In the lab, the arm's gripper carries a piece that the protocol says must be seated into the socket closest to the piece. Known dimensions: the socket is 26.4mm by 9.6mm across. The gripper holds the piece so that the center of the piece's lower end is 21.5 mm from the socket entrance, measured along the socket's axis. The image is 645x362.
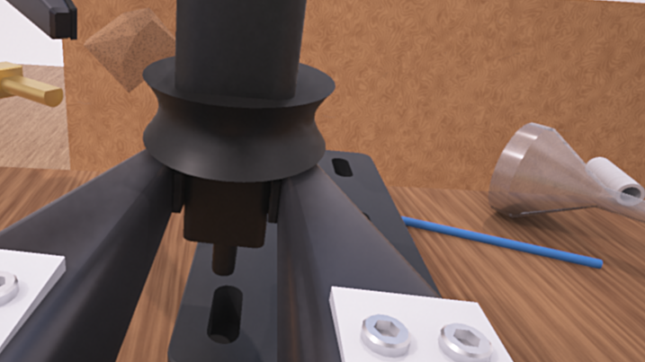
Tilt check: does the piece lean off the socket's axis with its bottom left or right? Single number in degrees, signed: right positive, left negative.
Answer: 0
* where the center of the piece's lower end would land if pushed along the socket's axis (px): (221, 312)
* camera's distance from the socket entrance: 15.3 cm
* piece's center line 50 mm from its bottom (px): (238, 84)
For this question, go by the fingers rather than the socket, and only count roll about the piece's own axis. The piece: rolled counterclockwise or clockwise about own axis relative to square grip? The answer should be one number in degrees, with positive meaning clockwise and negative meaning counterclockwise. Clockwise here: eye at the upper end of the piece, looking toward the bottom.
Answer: 0
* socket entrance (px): (225, 312)
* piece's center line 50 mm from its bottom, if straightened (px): (238, 83)
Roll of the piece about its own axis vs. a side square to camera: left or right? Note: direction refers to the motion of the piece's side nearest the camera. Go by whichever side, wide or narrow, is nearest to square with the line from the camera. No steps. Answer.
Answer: left
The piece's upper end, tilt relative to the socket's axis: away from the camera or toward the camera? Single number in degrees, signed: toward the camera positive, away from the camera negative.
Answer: 0
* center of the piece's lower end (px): (225, 253)
